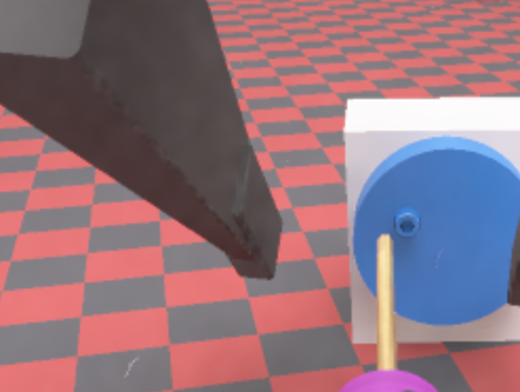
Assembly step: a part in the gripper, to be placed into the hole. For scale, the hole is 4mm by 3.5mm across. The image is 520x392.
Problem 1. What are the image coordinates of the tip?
(385, 241)
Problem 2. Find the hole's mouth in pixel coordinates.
(407, 226)
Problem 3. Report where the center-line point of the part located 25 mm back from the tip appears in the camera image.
(385, 286)
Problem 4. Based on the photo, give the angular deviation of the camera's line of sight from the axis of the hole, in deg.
21
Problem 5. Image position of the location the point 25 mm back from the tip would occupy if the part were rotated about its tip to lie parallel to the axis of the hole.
(385, 286)
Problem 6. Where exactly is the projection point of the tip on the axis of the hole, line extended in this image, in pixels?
(409, 261)
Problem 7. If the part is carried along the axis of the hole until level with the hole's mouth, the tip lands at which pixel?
(384, 207)
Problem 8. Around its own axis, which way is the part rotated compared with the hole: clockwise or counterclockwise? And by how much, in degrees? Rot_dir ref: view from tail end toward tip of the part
Can't tell exactly from this view: probably between 12° clockwise and 26° counterclockwise. I'd look again from closer, or from another side.
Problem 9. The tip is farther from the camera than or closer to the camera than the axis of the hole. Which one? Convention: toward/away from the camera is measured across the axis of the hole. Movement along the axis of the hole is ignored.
closer
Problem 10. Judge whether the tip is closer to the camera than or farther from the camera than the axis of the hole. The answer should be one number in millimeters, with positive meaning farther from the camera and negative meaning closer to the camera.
-5
